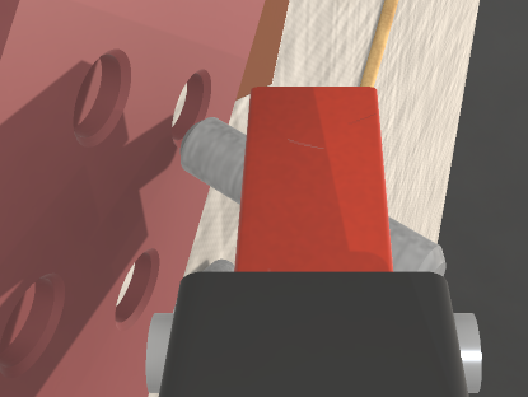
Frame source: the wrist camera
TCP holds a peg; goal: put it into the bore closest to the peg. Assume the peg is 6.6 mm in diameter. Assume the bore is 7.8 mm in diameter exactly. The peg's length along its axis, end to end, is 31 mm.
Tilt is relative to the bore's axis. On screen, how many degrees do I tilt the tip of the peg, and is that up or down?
11°, down
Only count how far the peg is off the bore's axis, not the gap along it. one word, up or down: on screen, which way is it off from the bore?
down
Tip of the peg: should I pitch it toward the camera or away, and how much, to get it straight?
Toward, 10°
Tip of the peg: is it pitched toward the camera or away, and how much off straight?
Away, 10°
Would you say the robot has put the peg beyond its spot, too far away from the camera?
No
